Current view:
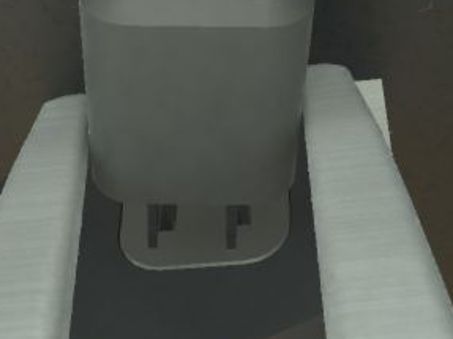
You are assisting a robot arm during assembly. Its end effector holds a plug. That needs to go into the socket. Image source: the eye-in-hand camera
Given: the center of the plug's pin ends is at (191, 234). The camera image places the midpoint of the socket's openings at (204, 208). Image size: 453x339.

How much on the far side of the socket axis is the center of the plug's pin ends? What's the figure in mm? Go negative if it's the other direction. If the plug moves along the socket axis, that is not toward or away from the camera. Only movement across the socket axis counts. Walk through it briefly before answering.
Tip at (191, 234), socket at (204, 208)
Gap along the axis ≈ 1.4 mm
Pushed straight in, it lands at (193, 239)
Its miss has a component of 26.7 px toward the camera
Scale that way ≈ 4.7 px/mm
Offset = 26.7 / 4.7 = 5.7 mm
Final answer: -5.7

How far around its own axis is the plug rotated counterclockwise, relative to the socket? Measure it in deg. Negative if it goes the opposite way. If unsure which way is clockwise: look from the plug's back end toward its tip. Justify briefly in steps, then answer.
Across its tip, its midline runs from (148, 234) to (234, 234)
Matched to the socket, that would run from (148, 232) to (234, 236)
So it's rolled about 2° counterclockwise
Final answer: 2

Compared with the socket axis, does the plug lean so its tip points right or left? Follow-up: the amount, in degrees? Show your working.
Tip at (191, 234)
30 mm back along its center line: (194, 106)
If it were straight, that would be at (157, 108)
The difference has a component of 36.8 px right
At about 6.83 px/mm, that's 36.8 / 6.83 = 5.4 mm
Its back end leans asin(5.4 / 30) = 10° that way, so its tip points left
Final answer: 10° left

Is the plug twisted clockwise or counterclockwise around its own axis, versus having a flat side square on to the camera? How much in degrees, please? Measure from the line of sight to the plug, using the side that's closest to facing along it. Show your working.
Across its tip, its midline runs from (148, 234) to (234, 234)
Square to the camera, that would run from (148, 233) to (234, 235)
So it's rolled about 1° counterclockwise
Final answer: 1° counterclockwise

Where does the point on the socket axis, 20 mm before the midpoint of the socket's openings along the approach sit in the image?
(183, 129)

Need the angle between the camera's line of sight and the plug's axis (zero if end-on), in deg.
38

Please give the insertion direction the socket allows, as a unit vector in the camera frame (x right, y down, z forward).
[0.16, 0.75, 0.64]

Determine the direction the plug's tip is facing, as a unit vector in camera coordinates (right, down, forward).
[-0.02, 0.76, 0.65]
